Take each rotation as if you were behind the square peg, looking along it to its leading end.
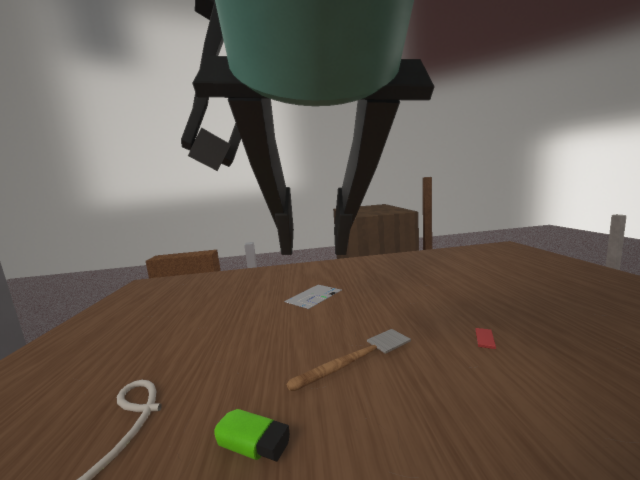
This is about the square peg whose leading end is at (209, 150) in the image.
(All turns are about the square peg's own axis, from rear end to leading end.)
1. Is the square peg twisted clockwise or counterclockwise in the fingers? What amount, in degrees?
6 degrees counterclockwise
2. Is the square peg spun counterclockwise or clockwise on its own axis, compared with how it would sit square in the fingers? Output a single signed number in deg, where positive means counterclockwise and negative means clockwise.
6
